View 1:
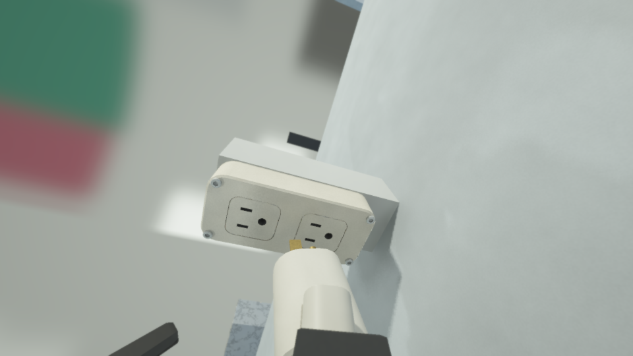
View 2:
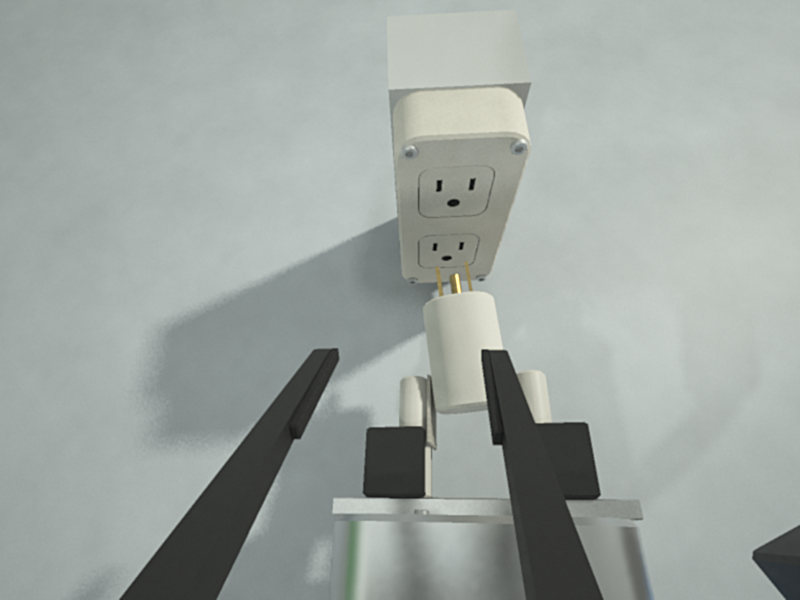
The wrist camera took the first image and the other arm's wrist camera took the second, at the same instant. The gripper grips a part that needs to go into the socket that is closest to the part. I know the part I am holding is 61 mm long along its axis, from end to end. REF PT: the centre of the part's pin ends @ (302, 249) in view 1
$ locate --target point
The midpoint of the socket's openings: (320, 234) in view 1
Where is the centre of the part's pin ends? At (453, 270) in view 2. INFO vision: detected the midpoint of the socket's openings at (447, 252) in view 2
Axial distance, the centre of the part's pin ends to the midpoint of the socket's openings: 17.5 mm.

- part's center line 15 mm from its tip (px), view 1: (306, 268)
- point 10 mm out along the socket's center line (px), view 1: (321, 244)
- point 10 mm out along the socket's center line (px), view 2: (449, 269)
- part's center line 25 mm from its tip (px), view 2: (461, 323)
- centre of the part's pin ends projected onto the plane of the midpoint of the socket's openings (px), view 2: (450, 237)
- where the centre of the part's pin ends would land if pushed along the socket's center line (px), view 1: (302, 229)
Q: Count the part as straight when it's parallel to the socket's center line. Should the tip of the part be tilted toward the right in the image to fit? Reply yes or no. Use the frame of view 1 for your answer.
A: yes
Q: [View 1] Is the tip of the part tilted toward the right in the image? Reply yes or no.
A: no
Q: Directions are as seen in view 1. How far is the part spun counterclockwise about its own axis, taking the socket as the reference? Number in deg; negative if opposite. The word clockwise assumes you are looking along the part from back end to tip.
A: 10
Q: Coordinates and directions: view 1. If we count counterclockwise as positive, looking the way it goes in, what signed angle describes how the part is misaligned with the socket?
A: 10°
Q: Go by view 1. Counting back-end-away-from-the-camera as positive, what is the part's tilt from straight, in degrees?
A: -2 degrees
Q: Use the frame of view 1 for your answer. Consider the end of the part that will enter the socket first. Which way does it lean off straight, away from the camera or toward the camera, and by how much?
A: Away from the camera, 2°
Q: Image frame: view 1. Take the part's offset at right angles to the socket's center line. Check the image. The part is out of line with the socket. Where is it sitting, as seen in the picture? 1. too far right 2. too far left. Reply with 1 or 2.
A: 2
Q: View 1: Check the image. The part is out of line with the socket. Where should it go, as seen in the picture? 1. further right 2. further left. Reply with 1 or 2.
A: 1
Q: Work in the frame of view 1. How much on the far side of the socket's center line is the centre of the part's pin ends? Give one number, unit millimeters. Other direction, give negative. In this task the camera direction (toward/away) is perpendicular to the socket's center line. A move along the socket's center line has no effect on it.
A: -5
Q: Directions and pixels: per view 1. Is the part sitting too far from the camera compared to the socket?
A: No
